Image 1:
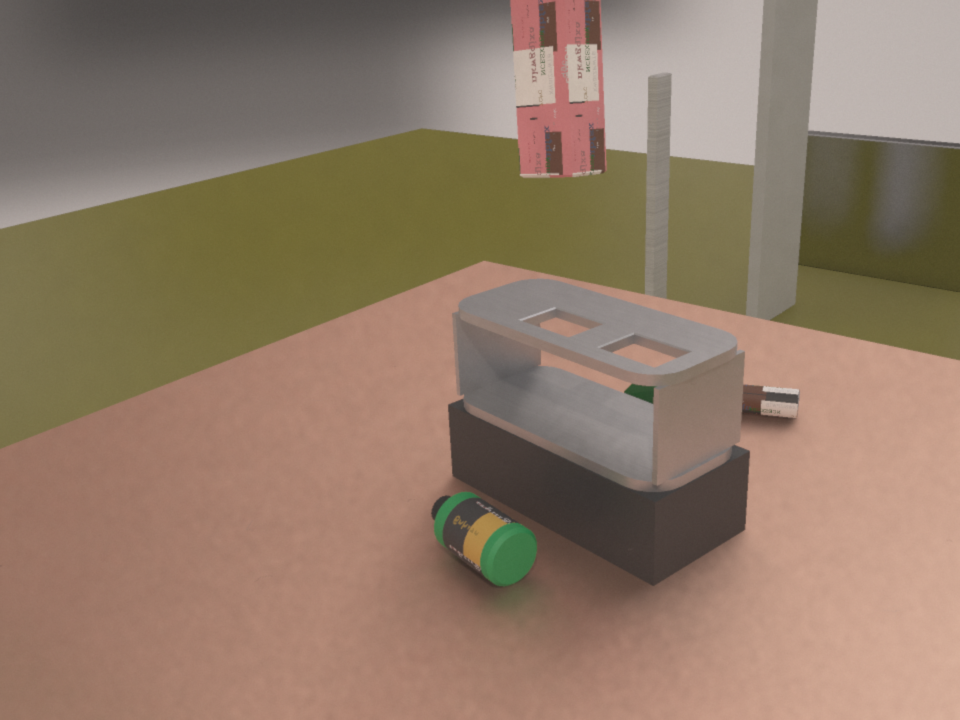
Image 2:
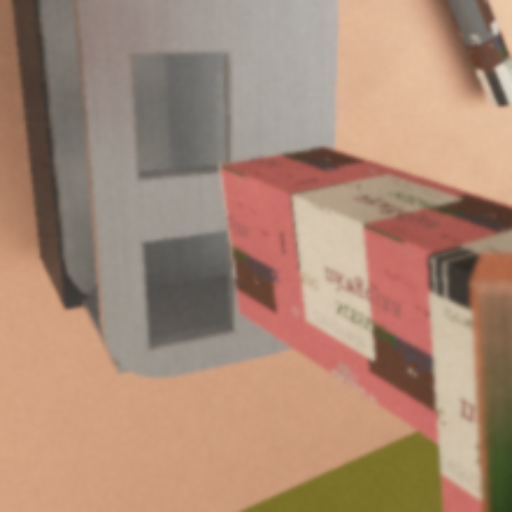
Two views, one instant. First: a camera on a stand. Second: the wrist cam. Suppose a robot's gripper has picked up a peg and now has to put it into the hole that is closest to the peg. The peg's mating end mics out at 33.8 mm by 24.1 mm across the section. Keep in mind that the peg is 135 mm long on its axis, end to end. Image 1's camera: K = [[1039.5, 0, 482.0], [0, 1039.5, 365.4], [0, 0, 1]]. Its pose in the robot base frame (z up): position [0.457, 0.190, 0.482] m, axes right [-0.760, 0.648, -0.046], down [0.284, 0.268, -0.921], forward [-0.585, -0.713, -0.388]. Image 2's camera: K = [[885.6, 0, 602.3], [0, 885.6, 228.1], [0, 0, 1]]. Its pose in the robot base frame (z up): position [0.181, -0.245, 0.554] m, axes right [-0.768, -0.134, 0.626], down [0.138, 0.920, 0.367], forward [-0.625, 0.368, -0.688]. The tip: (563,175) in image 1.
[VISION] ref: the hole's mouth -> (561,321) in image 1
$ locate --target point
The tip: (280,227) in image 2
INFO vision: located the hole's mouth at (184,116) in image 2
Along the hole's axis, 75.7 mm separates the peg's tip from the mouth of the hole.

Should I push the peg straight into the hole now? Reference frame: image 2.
No. Swing the peg's tail end 7 degrees left and 7 degrees down in the image, pivoting on its tip. Twist it 3 degrees clockwise, as seen from its tail end. Move the peg 2.0 mm right and 3.7 mm up in the image. Then slide it straight in.
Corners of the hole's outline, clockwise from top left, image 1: (520,319), (555,307), (603,323), (568,336)
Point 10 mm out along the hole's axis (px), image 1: (561,302)
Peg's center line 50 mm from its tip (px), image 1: (558,66)
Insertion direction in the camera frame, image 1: [0.05, 0.92, 0.39]
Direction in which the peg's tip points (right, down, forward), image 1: [0.06, 0.97, 0.23]
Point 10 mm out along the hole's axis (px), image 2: (195,126)
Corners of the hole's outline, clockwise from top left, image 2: (132,55), (229,54), (231,169), (140,178)
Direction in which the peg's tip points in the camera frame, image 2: [-0.71, -0.22, 0.67]
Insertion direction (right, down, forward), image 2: [-0.63, -0.37, 0.69]
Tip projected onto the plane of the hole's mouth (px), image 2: (180,129)
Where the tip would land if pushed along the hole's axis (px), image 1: (565,324)
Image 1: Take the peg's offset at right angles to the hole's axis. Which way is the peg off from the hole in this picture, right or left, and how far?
Right, 1.8 mm
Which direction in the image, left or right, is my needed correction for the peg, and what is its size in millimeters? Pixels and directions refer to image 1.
Left, 1.8 mm
